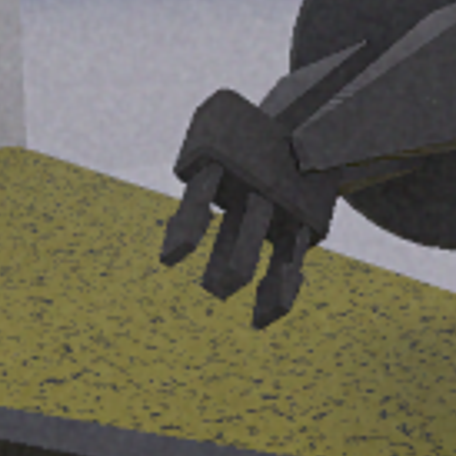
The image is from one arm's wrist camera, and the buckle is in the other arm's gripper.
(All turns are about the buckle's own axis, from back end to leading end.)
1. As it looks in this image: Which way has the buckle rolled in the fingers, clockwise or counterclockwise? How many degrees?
Counterclockwise, 16°

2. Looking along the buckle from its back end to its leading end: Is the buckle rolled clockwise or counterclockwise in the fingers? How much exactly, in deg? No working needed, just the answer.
Clockwise, 16°

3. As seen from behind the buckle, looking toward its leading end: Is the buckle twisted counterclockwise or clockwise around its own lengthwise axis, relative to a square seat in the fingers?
Clockwise
